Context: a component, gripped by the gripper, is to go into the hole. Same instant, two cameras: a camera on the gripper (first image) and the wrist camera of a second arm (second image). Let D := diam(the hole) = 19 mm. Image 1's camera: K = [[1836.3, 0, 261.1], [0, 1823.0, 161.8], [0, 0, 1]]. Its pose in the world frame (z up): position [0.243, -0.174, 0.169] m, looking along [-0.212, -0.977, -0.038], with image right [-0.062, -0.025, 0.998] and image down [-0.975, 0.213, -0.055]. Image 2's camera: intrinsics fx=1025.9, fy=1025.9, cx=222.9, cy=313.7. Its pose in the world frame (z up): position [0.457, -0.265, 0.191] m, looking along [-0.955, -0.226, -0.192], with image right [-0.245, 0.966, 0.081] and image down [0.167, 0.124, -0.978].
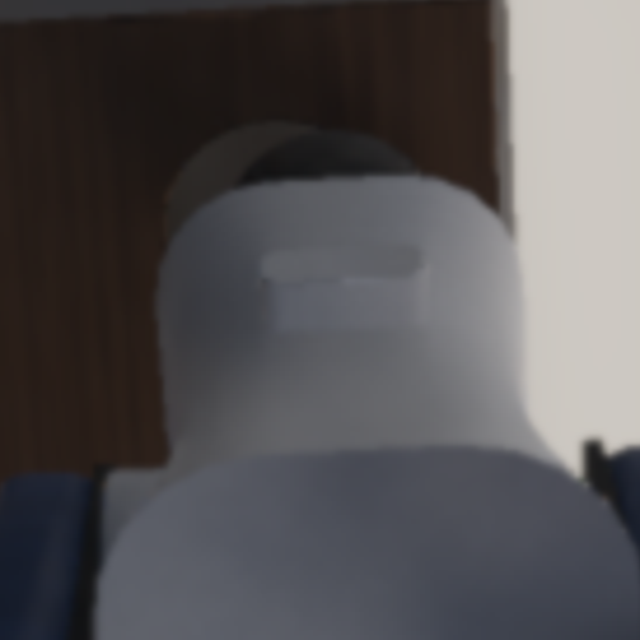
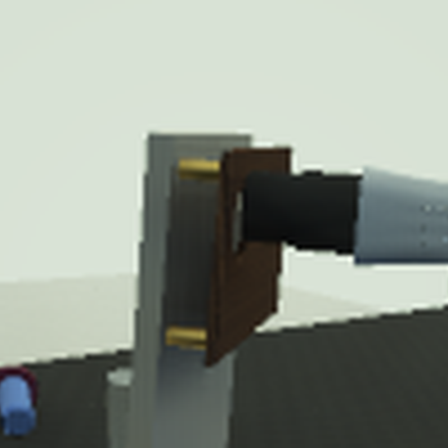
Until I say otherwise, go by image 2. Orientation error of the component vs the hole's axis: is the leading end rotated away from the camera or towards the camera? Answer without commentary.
towards
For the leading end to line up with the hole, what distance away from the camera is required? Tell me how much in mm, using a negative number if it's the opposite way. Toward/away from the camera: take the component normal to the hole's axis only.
0.4
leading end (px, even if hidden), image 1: (331, 232)
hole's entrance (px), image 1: (277, 232)
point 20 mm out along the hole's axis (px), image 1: (272, 301)
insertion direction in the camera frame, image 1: [0.03, -0.21, 0.98]
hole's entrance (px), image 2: (242, 223)
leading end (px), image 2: (246, 205)
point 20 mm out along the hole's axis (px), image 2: (320, 231)
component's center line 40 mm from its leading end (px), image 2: (407, 219)
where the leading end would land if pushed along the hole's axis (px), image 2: (244, 205)
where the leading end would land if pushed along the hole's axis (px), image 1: (331, 230)
